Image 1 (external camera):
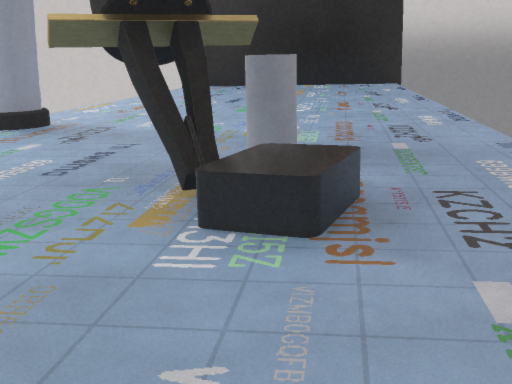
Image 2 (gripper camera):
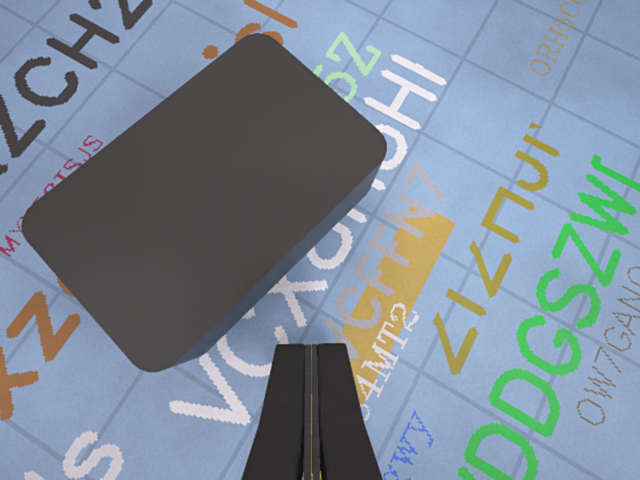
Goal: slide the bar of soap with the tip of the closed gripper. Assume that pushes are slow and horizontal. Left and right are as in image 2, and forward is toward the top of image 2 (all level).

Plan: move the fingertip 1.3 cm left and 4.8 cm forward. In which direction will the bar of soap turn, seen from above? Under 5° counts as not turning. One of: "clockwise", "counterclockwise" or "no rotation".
counterclockwise
